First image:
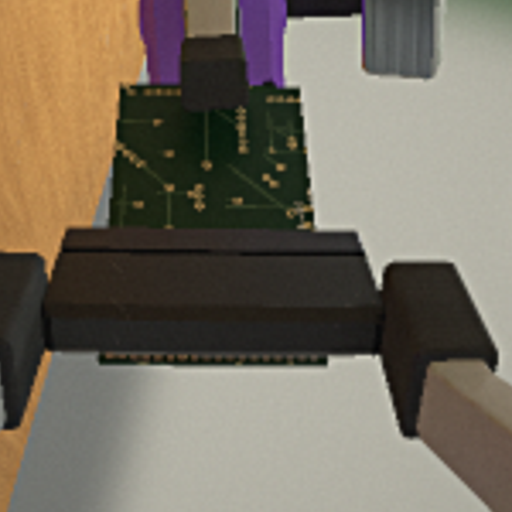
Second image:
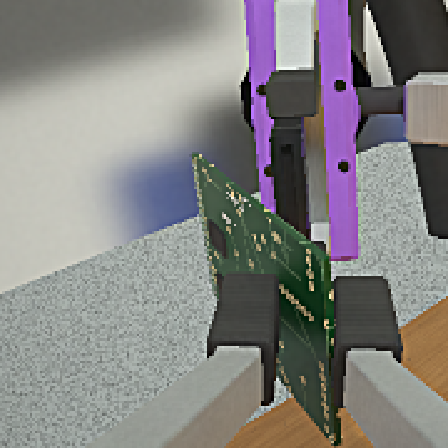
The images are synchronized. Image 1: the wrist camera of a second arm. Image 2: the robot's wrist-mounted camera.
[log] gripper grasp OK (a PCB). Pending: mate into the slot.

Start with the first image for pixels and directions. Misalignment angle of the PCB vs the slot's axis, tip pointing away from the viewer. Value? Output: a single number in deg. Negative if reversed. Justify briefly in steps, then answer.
Tip at [213, 364]
50 mm back along its center line: [210, 142]
If it were straight, that would be at [211, 233]
The difference has a component of 101.5 px toward the viewer
At about 4.37 px/mm, that's 101.5 / 4.37 = 23.2 mm
Its tail end leans asin(23.2 / 50) = 28° that way, so its tip points away from the viewer
=> +28

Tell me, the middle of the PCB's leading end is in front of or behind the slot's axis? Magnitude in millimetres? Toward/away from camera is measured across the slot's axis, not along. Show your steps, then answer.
The first image: tip at [213, 364], slot at [212, 251]
The second image: tip at [204, 226], slot at [291, 222]
Let g be the gap along the axis, d the offset away from the first image's camera, and s the offset to the right in the first image
s ≈ -0.1 mm
In the first image it looks -19.0 mm out along the axis: 0.46 g - 0.89 d = -19.0
In the second image it looks -21.8 mm across the axis (right is positive): -0.99 d - 0.12 s = -21.8
Solving: g = 1.3 mm, d = 22.0 mm
=> 22.0 mm behind

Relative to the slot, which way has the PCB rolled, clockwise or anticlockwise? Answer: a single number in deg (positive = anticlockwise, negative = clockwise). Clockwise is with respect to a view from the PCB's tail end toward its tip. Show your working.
Across its tip, its midline runs from [98, 362] to [327, 364]
Matched to the slot, that would run from [98, 363] to [327, 363]
So it's rolled about 1° anticlockwise
=> +1

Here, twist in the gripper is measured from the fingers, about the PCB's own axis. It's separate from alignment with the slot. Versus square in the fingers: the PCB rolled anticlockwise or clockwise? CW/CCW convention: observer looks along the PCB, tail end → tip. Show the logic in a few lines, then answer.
Across its tip, its midline runs from [98, 362] to [327, 364]
Square in the fingers, that would run from [100, 368] to [328, 358]
So it's rolled about 7° anticlockwise
=> Anticlockwise

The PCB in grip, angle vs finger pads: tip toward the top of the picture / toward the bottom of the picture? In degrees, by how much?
28° down
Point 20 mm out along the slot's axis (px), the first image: [211, 198]
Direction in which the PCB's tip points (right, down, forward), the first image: [0.02, 0.76, -0.65]
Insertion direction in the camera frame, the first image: [0.02, 0.37, -0.93]
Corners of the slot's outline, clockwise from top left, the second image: [279, 145], [292, 144], [303, 291], [291, 292]
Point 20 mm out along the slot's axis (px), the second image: [288, 257]
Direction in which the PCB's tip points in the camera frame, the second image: [-0.46, -0.30, 0.84]
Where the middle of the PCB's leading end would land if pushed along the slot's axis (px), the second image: [205, 224]
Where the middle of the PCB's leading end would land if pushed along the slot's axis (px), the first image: [213, 368]
